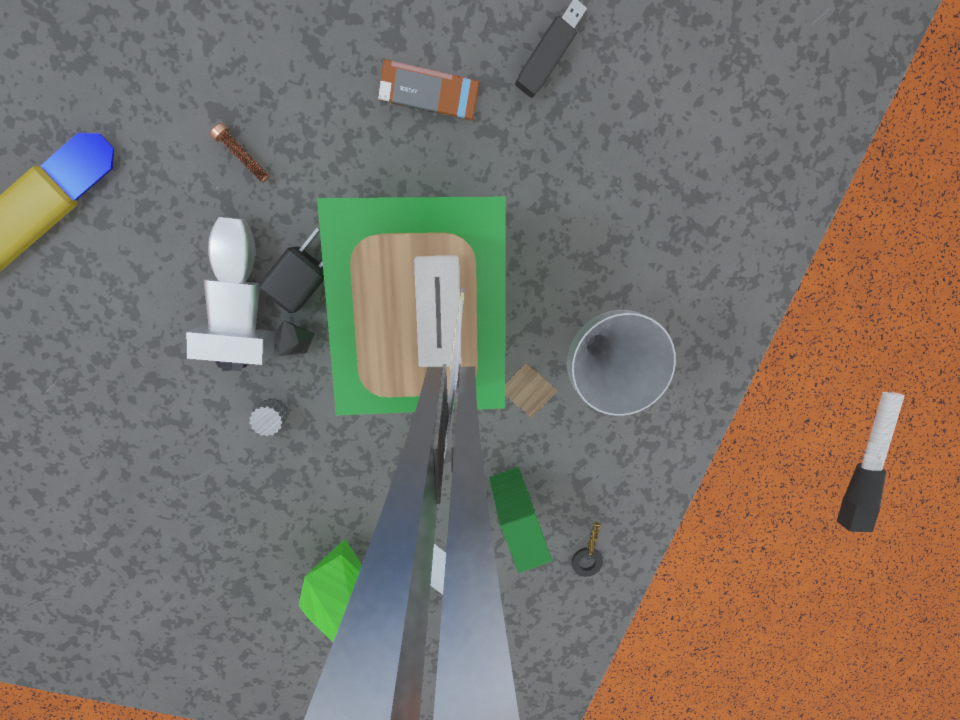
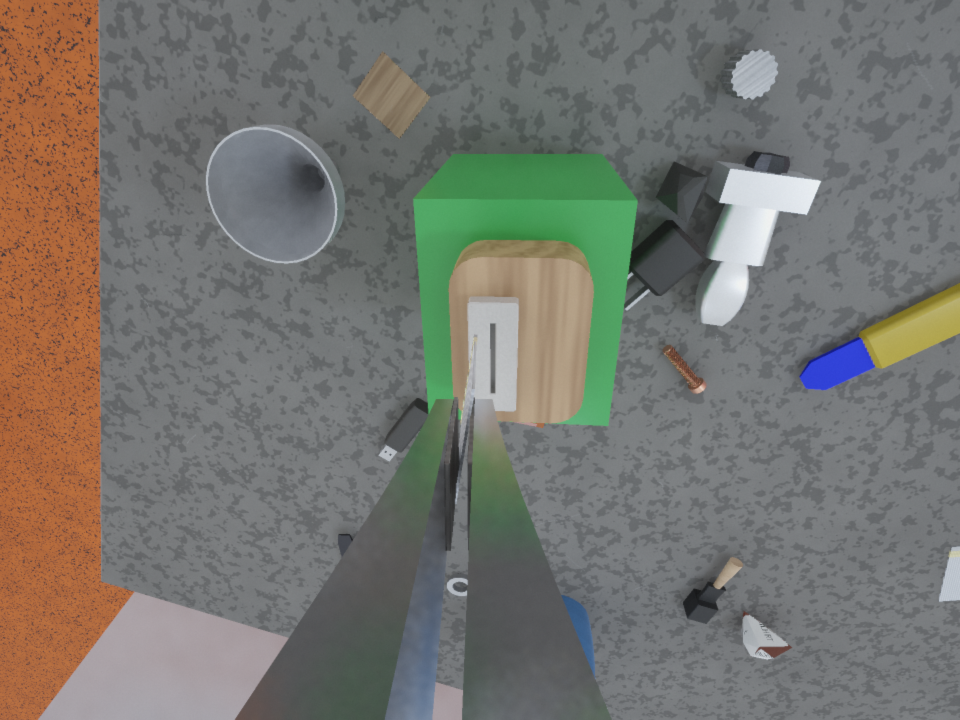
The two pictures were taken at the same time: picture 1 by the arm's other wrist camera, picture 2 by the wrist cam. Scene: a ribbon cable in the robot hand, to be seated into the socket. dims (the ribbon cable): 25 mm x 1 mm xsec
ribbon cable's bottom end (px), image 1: (457, 322)
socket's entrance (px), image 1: (438, 313)
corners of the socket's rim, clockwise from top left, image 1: (434, 276), (439, 276), (441, 348), (437, 348)
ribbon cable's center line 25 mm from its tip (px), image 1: (454, 359)
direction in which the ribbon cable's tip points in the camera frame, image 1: [0.00, -0.50, 0.86]
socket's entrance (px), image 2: (492, 360)
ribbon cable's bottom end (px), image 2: (469, 374)
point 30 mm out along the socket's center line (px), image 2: (485, 414)
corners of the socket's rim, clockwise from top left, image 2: (490, 323), (495, 324), (495, 394), (490, 394)
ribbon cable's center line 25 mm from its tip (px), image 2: (467, 401)
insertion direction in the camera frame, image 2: [0.09, -0.49, 0.87]
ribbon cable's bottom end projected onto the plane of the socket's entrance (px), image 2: (473, 356)
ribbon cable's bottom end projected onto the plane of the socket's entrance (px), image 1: (456, 316)
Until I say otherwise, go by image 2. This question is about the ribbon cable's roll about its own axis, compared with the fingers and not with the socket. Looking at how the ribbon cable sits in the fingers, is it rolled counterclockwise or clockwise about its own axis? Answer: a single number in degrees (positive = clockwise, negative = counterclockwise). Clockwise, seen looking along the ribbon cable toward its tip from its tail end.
9
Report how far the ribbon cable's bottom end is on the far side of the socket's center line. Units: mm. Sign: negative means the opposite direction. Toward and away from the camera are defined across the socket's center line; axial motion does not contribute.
0
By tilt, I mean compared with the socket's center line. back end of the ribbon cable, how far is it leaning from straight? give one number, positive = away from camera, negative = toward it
-16°
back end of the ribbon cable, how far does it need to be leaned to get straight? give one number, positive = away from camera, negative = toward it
+16°
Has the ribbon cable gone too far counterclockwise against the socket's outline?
No
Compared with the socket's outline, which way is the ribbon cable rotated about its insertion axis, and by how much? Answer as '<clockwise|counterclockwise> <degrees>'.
clockwise 9
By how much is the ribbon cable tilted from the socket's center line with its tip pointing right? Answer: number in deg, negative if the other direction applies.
-3
